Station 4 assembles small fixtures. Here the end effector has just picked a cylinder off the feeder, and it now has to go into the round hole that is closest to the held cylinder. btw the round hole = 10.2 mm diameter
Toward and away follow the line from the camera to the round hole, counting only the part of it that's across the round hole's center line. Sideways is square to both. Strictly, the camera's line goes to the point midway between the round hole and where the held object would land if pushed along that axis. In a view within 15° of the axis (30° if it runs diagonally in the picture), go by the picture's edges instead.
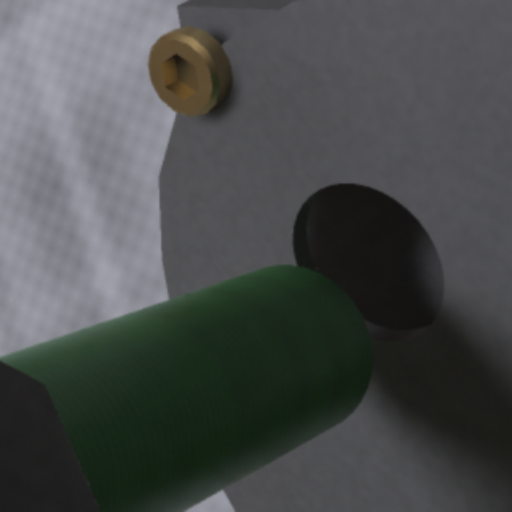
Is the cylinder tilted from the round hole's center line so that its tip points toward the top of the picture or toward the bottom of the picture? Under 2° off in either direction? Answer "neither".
down
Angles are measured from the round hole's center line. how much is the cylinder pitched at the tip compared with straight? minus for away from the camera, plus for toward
-19°
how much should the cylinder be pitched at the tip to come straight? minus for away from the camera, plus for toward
+19°
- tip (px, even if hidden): (298, 346)
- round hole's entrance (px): (365, 262)
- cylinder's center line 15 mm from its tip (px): (172, 402)
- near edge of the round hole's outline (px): (419, 221)
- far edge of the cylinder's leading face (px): (249, 380)
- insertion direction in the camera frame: [0.69, -0.33, 0.64]
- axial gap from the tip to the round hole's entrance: 8.8 mm
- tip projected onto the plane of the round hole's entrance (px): (380, 282)
